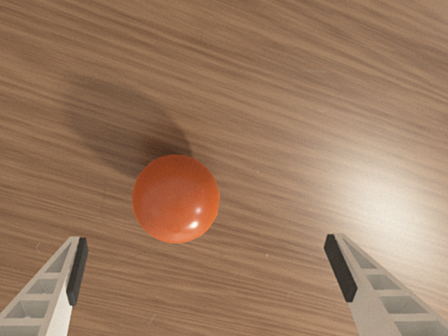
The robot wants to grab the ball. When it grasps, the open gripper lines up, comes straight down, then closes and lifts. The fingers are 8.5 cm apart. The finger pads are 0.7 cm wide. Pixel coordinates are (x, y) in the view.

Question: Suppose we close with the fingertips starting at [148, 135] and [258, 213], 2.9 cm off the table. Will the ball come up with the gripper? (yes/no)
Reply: no
